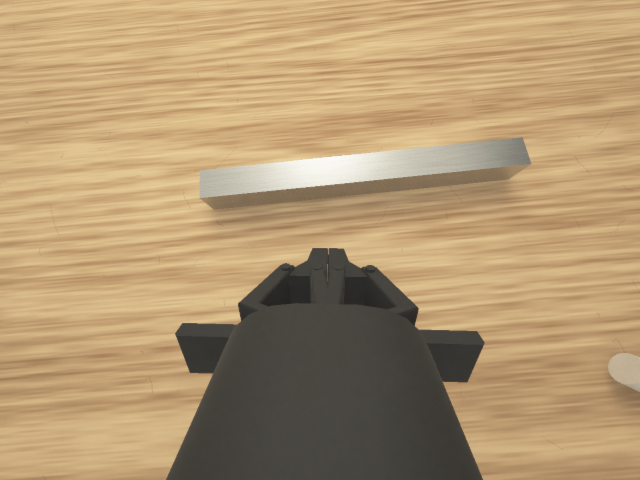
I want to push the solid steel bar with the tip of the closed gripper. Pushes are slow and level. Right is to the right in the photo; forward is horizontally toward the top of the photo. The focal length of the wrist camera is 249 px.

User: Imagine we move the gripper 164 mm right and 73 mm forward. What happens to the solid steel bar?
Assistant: It slides along with almost no turn.

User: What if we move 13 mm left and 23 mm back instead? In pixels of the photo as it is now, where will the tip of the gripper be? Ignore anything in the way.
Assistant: [304, 305]

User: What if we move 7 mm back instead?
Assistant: [327, 277]

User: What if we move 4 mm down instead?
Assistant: [327, 266]
